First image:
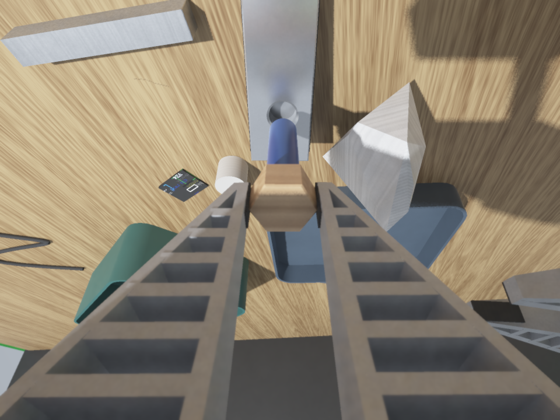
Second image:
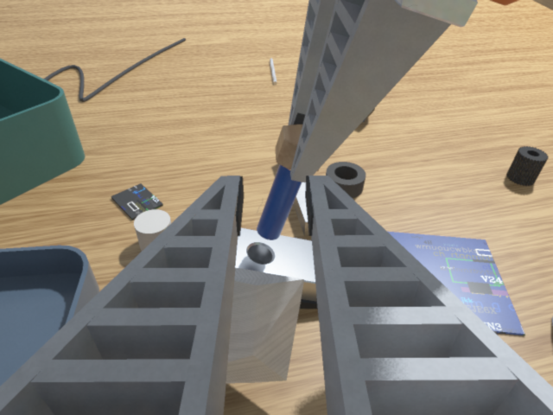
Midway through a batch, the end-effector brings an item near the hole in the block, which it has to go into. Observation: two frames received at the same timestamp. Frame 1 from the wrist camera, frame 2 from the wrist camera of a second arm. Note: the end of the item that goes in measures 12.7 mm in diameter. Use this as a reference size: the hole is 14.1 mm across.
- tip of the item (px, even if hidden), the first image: (282, 130)
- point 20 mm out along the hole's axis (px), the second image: (271, 227)
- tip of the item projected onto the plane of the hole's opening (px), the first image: (282, 117)
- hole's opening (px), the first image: (282, 116)
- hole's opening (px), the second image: (260, 253)
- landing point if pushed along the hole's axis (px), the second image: (259, 253)
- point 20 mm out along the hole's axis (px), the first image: (282, 133)
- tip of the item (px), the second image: (268, 232)
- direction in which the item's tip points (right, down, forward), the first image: [-0.01, -0.62, 0.78]
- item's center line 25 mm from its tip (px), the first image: (283, 157)
